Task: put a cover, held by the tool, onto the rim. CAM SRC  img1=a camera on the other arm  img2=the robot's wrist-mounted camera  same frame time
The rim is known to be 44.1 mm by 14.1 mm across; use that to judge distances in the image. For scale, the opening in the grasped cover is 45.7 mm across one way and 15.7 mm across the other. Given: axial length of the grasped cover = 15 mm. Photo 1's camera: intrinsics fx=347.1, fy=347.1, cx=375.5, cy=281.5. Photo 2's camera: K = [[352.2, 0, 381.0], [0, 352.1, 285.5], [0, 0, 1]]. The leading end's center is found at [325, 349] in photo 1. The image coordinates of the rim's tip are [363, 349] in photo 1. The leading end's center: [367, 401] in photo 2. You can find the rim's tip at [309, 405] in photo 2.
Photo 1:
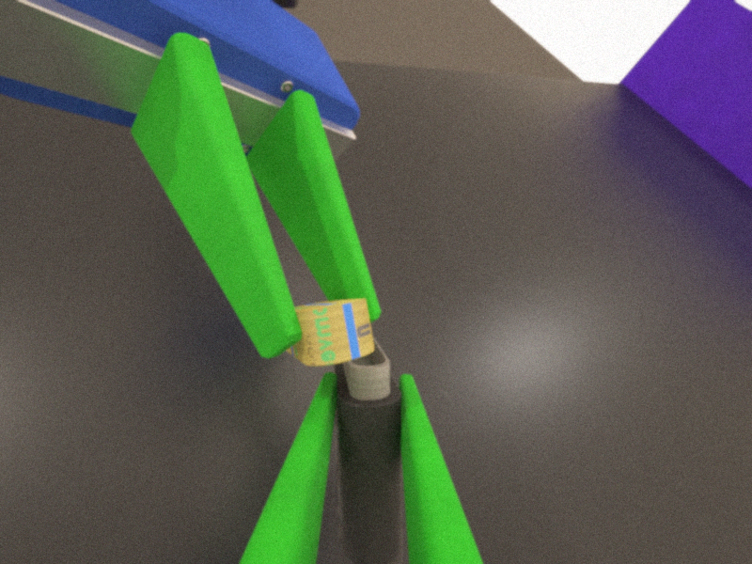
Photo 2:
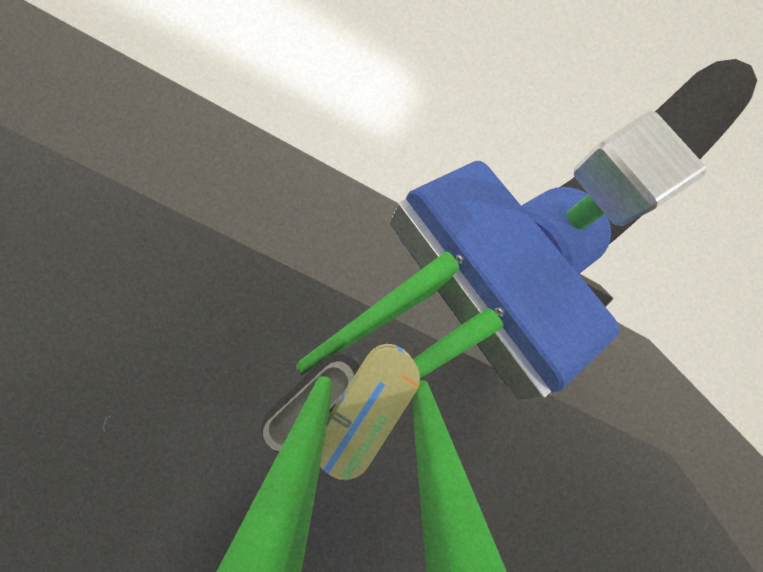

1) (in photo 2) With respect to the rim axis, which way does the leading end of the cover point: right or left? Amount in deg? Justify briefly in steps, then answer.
Leading end at [367, 401]
10 mm back along its center line: [368, 410]
If it were straight, that would be at [367, 404]
The difference has a component of 0.3 px right
At about 2.69 px/mm, that's 0.3 / 2.69 = 0.1 mm
Its rear end leans asin(0.1 / 10) = 1° that way, so its leading end points left
Answer: left, 1 degree
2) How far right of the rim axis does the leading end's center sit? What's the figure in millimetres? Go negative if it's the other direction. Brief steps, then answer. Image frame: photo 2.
Leading end at [367, 401], rim at [309, 405]
Gap along the axis ≈ 6.4 mm
Pushed straight on, it lands at [367, 399]
Its miss has a component of 58.5 px right
Scale that way ≈ 2.41 px/mm
Offset = 58.5 / 2.41 = 24.3 mm
Answer: 24.3
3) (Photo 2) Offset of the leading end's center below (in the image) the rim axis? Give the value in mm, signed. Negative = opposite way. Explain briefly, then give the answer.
Leading end at [367, 401], rim at [309, 405]
Gap along the axis ≈ 6.4 mm
Pushed straight on, it lands at [367, 399]
Its miss has a component of 5.4 px up in the image
Scale that way ≈ 2.51 px/mm
Offset = 5.4 / 2.51 = 2.2 mm
Answer: -2.2
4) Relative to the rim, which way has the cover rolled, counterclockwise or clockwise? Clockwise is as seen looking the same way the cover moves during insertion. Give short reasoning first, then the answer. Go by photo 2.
Across its leading end, its midline runs from [346, 387] to [389, 415]
Matched to the rim, that would run from [350, 383] to [385, 420]
So it's rolled about 14° counterclockwise
Answer: counterclockwise
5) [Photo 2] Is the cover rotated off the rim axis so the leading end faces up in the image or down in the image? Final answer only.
up
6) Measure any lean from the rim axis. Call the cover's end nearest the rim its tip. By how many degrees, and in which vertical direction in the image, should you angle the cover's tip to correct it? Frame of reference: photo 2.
11° down
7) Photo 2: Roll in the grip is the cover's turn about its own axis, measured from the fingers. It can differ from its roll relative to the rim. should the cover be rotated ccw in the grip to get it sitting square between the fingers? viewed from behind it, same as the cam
yes
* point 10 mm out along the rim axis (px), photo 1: [362, 324]
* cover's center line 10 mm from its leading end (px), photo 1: [320, 319]
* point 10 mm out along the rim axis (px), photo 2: [305, 408]
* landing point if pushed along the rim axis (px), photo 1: [325, 368]
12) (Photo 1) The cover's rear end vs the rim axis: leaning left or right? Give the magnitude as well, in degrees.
left, 9 degrees
